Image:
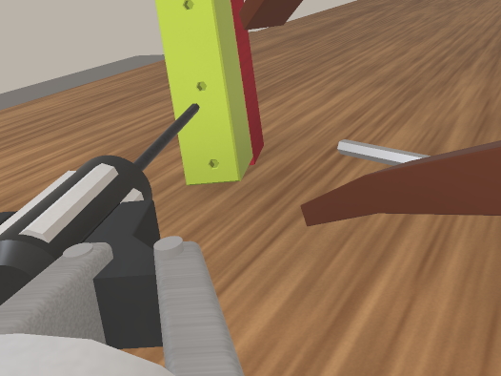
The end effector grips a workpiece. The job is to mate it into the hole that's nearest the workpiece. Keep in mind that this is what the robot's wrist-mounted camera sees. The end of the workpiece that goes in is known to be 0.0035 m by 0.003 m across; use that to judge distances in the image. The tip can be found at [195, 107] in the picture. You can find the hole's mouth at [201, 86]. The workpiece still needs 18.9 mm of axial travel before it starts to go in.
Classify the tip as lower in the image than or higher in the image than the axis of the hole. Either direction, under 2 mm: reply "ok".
Lower
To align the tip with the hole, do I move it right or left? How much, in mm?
3 mm left
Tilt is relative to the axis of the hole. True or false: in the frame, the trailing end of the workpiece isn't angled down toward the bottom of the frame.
False
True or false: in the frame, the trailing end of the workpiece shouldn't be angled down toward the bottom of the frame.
True
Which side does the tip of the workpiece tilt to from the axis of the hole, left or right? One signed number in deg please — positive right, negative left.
1
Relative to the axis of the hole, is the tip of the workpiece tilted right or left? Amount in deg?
1 deg right
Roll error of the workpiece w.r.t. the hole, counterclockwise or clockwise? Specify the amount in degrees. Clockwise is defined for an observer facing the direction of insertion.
Hard to tell from this view: probably between 8 deg clockwise and 20 deg counterclockwise. I'd look again from closer, or from another side.
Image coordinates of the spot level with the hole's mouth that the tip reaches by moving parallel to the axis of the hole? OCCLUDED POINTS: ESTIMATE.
[208, 94]
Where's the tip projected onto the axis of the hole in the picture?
[187, 98]
